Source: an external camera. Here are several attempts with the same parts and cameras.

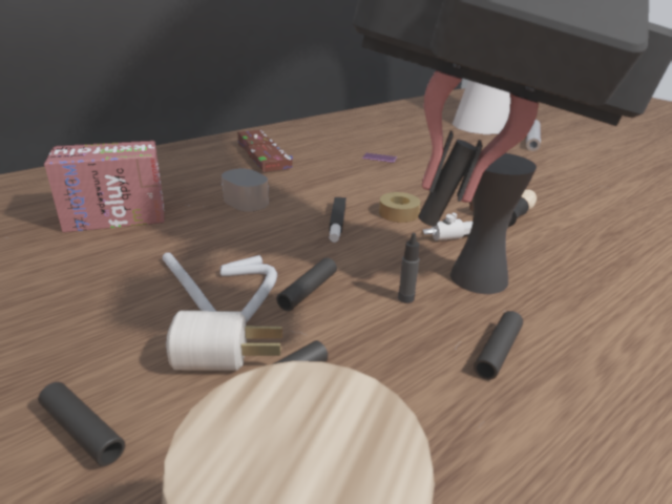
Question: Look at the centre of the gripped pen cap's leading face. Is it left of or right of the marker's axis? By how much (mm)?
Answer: 6.3 mm right
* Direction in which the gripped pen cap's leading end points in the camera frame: [-0.35, 0.79, 0.50]

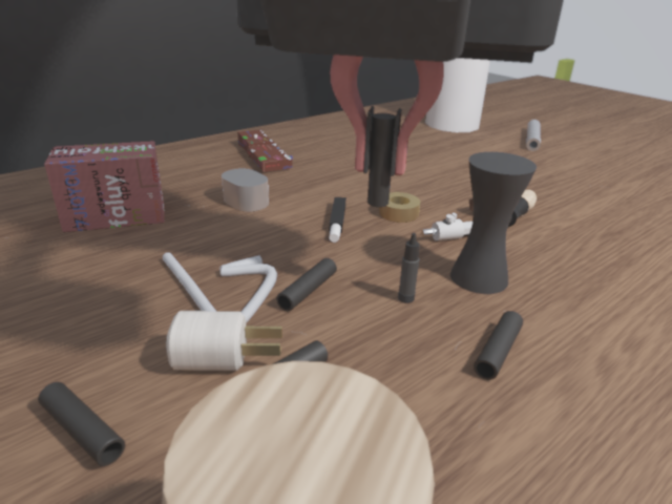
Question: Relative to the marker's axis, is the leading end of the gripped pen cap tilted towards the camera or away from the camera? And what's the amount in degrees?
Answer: 0°
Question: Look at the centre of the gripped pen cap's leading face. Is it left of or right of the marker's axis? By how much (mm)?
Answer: 20.6 mm left
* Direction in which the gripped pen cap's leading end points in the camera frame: [-0.03, 0.86, 0.51]

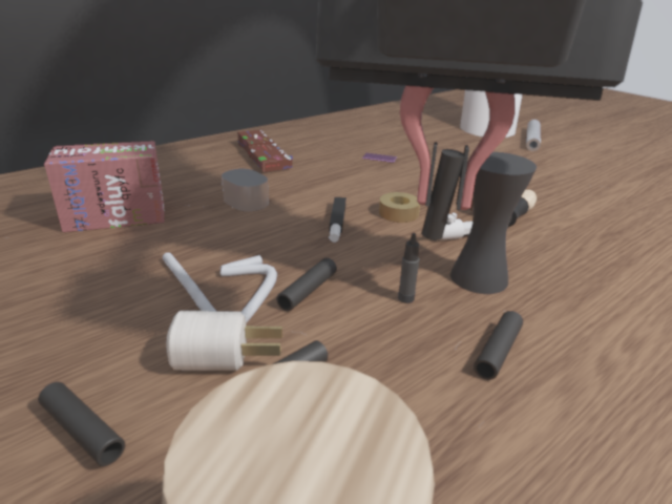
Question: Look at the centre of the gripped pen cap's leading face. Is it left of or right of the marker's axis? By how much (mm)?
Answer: 9.6 mm right
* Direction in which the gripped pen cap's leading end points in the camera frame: [-0.14, 0.85, 0.52]

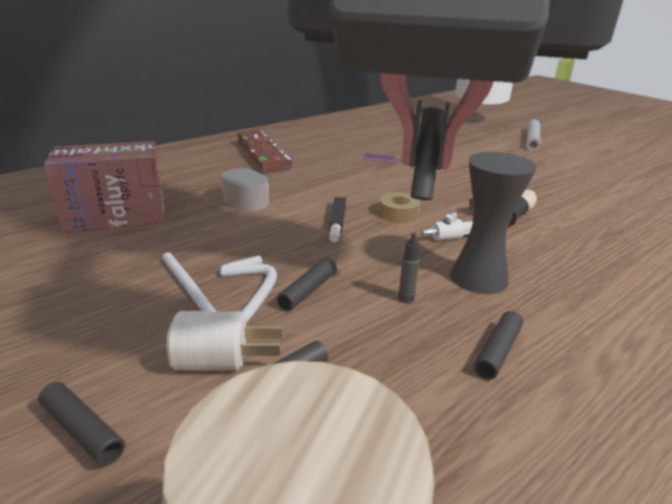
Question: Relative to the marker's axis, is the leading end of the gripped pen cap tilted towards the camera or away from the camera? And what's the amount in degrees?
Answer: 32° towards
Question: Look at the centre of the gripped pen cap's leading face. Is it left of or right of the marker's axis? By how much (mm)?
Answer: 1.6 mm right
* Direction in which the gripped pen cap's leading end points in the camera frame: [-0.14, 0.99, -0.02]
